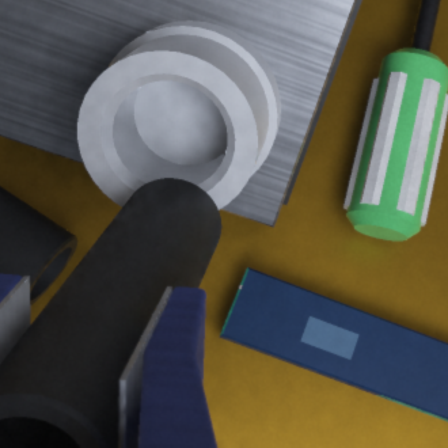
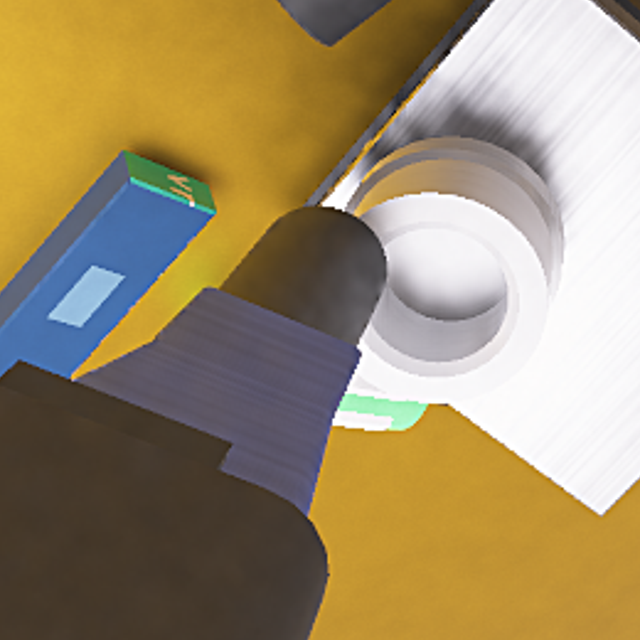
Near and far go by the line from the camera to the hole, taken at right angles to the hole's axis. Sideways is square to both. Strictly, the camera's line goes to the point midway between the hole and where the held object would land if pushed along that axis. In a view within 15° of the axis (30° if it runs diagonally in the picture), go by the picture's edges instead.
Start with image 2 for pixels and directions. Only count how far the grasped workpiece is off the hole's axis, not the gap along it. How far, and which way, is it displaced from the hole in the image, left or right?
19.6 mm left
